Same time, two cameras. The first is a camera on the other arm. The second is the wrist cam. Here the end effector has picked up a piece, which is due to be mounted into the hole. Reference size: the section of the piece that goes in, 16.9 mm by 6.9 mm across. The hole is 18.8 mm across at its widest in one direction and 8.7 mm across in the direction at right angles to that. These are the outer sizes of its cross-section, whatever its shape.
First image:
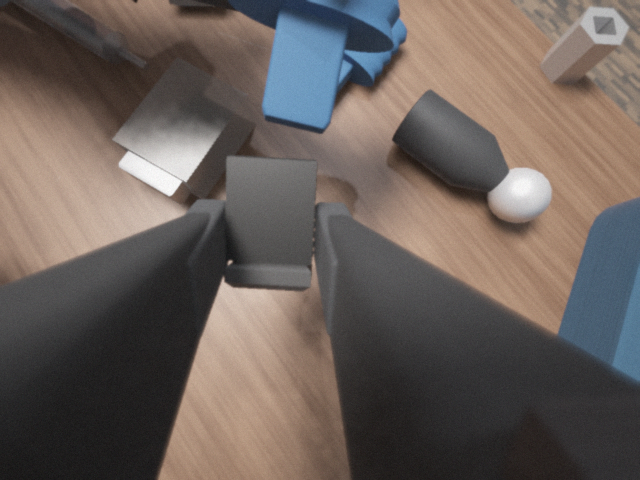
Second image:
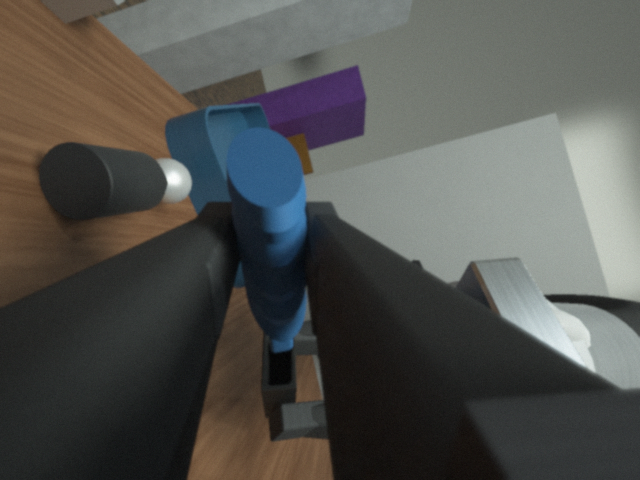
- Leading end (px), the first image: [294, 124]
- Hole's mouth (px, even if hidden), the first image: [275, 160]
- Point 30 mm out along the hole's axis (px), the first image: [280, 34]
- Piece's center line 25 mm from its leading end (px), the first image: [314, 22]
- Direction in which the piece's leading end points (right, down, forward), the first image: [-0.19, 0.98, 0.07]
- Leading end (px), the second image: [278, 330]
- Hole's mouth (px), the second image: [279, 356]
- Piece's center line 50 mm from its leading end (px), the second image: [266, 197]
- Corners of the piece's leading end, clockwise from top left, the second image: [267, 314], [284, 311], [292, 349], [272, 353]
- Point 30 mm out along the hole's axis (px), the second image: [277, 308]
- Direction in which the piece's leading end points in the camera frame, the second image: [-0.03, 0.78, 0.62]
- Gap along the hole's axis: 9 mm
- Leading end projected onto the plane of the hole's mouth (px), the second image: [279, 343]
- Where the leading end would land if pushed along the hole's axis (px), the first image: [293, 161]
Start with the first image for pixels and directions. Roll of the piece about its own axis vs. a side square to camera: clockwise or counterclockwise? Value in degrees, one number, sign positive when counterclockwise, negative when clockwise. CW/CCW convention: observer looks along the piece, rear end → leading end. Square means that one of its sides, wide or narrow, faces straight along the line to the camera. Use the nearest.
+1
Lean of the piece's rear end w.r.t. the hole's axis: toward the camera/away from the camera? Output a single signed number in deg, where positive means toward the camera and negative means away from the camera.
-1
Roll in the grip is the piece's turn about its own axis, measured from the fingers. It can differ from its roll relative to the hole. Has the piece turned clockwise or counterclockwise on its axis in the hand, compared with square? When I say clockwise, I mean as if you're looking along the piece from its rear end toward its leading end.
Counterclockwise
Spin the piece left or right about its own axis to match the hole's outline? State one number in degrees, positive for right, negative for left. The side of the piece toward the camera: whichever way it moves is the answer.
-8
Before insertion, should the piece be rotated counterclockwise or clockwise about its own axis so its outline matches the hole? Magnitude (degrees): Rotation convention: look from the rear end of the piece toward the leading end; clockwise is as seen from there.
Clockwise, 8°
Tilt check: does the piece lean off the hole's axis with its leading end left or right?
Left
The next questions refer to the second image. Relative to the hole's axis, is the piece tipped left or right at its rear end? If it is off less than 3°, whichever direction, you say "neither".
neither
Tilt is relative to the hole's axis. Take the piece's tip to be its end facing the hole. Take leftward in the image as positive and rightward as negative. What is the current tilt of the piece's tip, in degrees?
-2°
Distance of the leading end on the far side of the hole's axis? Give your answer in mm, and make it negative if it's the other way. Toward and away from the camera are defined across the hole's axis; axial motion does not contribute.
+5
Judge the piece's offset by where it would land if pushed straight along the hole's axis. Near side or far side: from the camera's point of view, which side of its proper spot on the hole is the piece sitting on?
Far side
